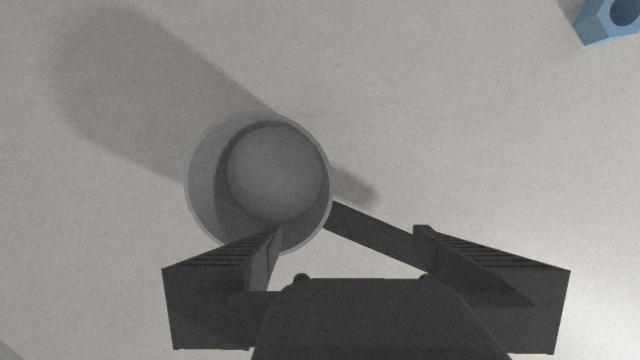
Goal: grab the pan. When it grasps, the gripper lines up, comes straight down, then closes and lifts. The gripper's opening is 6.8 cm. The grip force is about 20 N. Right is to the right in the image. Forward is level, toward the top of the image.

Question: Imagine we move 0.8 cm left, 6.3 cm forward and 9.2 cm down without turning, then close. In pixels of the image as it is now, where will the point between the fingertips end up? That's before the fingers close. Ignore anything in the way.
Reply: [330, 121]

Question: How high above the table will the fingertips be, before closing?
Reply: 3.5 cm

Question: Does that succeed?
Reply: No.
